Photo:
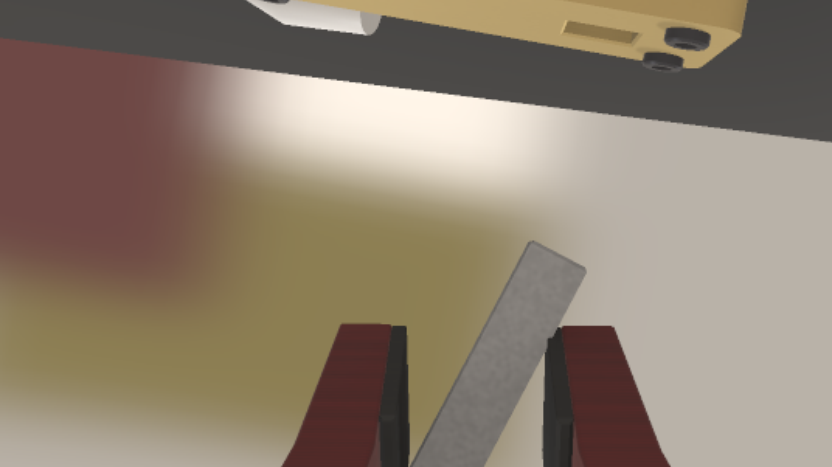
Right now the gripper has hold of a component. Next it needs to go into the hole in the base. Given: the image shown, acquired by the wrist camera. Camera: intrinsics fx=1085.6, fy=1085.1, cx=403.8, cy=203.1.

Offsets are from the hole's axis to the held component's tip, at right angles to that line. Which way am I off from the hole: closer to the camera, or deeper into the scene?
Deeper into the scene.
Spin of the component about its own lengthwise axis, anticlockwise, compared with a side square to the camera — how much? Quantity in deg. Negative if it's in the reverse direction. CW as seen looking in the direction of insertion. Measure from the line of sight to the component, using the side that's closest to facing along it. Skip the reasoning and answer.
-4
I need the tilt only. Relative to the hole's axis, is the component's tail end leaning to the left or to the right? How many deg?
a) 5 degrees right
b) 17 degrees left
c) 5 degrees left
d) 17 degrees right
b
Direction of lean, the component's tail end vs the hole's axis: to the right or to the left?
Left
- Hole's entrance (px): [599, 34]
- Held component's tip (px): [558, 253]
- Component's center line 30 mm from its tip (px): [448, 460]
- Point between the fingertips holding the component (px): [475, 388]
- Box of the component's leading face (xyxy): [533, 240, 585, 267]
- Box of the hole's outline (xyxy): [562, 21, 640, 46]
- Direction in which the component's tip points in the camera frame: [0.47, -0.88, -0.02]
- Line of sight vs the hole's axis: 78 degrees
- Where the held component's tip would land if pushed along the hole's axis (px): [598, 36]
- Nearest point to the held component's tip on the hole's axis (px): [559, 253]
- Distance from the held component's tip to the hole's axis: 0.0015 m
